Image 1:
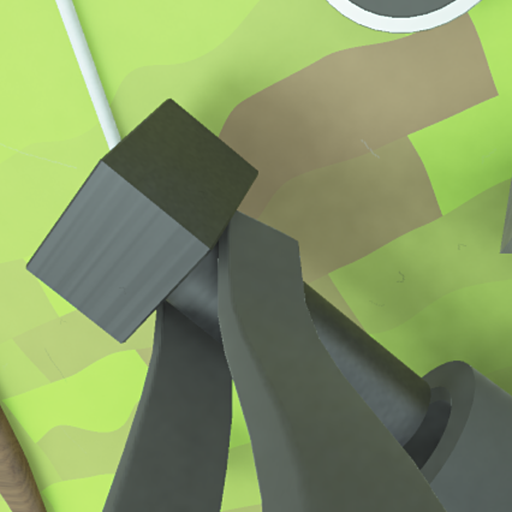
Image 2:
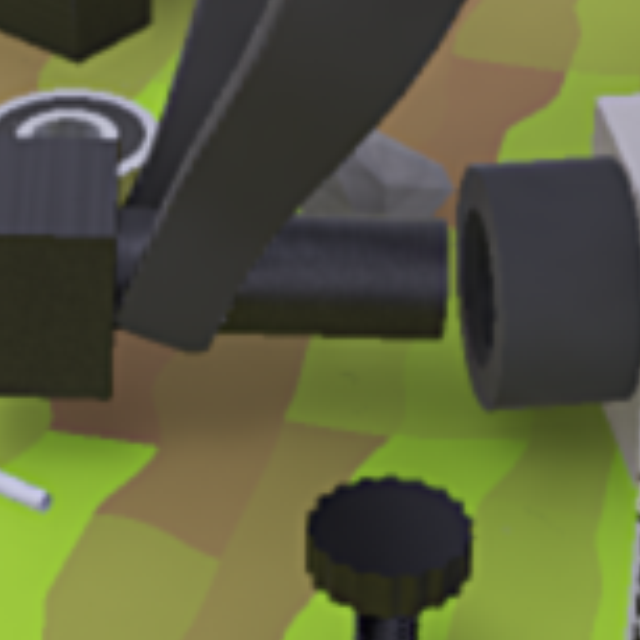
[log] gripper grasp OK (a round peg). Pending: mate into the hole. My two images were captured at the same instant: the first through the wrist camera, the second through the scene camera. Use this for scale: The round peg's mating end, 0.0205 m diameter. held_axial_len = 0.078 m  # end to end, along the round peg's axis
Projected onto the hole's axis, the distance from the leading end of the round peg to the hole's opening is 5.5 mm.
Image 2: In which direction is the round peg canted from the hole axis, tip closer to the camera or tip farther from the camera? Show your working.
If it were straight, the round peg would be seen about 80° from end-on
It's seen about 83° from end-on
Its back end leans 83 - 80 = 3° farther from the camera, so its tip points closer to the camera
=> Closer

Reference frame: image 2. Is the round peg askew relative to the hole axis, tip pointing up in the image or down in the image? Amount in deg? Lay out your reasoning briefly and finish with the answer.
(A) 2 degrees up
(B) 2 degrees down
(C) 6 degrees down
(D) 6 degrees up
Tip at (442, 280)
50 mm back along its center line: (140, 269)
If it were straight, that would be at (142, 301)
The difference has a component of 31.5 px up in the image
At about 6.06 px/mm, that's 31.5 / 6.06 = 5.2 mm
Its back end leans asin(5.2 / 50) = 6° that way, so its tip points down in the image
=> C

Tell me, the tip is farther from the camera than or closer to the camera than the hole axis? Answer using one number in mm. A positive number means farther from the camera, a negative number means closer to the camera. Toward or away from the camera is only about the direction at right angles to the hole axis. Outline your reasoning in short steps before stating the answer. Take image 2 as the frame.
Image 2: tip at (442, 280), hole at (478, 288)
Image 1: tip at (394, 419), hole at (408, 440)
Let g be the gap along the axis, d the offset away from image 2's camera, and s the offset downward in image 2
s ≈ -1.7 mm
In image 2 it looks 5.8 mm out along the axis: 0.98 g + 0.18 d = 5.8
In image 1 it looks -1.9 mm across the axis (down is positive): -0.99 d - 0.12 s = -1.9
Solving: g = 5.5 mm, d = 2.1 mm
=> +2.1

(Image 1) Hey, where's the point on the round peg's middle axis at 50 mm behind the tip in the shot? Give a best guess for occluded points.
(209, 268)

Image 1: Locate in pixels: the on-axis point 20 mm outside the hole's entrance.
(331, 383)

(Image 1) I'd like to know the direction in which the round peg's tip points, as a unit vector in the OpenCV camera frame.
[0.77, 0.63, 0.09]

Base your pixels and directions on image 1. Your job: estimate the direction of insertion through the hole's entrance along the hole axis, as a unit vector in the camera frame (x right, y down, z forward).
[0.80, 0.59, -0.01]

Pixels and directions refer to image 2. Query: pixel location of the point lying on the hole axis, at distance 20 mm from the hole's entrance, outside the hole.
(358, 296)

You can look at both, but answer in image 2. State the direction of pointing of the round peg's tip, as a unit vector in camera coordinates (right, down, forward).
[1.00, 0.04, 0.01]

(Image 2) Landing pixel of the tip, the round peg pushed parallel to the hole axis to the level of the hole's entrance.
(475, 278)

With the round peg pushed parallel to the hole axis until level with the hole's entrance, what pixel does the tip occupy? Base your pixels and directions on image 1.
(416, 435)

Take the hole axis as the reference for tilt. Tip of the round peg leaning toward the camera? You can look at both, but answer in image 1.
No

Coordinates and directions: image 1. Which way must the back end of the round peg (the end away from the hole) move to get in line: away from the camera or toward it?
Away from the camera
